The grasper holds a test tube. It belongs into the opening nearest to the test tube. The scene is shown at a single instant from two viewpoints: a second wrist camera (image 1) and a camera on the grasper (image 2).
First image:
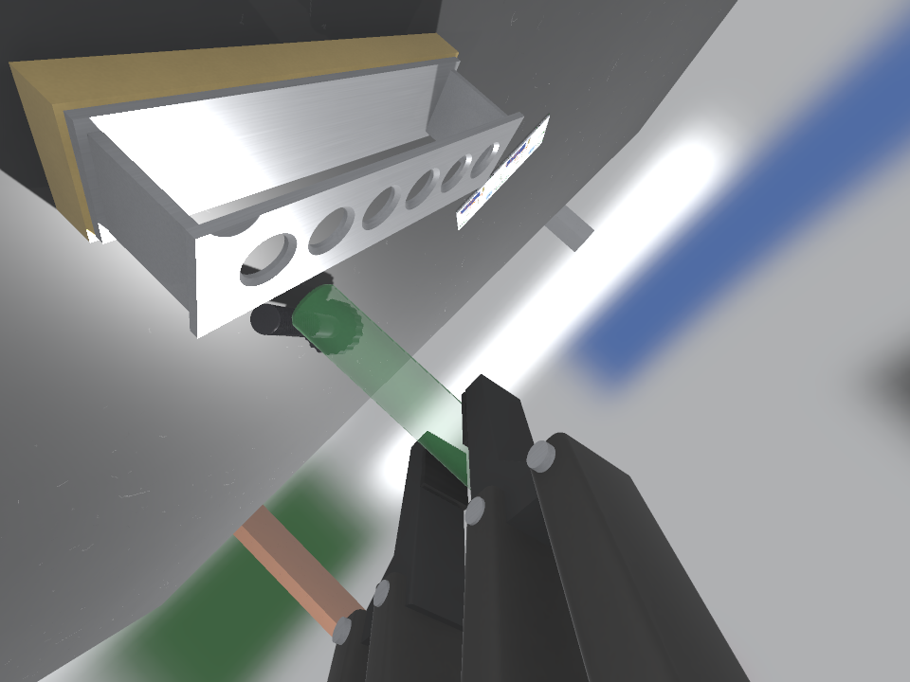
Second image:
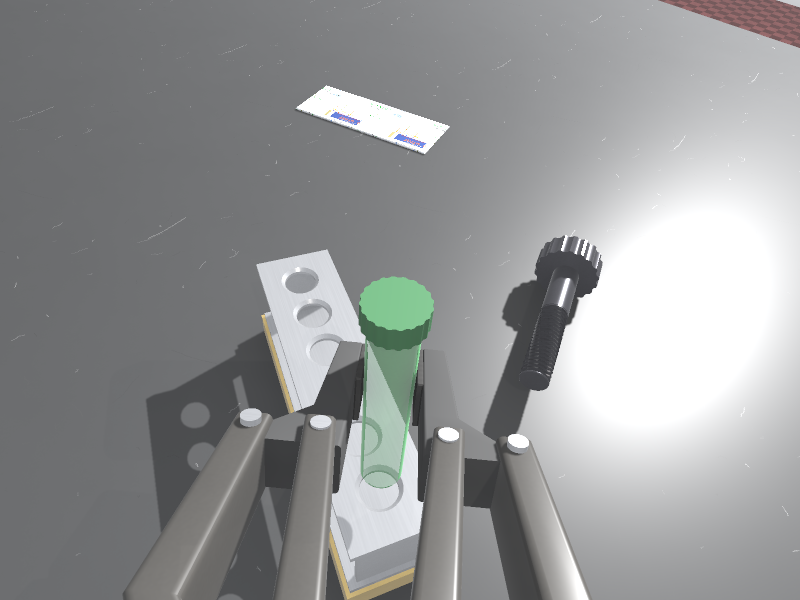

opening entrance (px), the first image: [269, 260]
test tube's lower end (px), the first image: [311, 303]
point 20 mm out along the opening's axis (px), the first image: [323, 312]
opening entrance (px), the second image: [379, 487]
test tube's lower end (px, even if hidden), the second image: [381, 469]
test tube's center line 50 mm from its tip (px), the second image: [389, 385]
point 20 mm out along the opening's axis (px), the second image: [381, 462]
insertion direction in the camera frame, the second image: [-0.07, 0.67, 0.74]
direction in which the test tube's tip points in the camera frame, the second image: [-0.07, 0.70, 0.72]
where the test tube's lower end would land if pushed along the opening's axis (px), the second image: [379, 489]
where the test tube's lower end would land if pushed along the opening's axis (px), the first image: [267, 260]

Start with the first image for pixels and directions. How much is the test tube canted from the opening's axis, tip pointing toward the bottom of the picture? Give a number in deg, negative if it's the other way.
1

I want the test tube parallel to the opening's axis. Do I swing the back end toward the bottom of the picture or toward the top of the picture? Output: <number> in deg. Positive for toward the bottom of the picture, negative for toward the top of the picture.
1

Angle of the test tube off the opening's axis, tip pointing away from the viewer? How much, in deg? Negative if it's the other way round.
-1
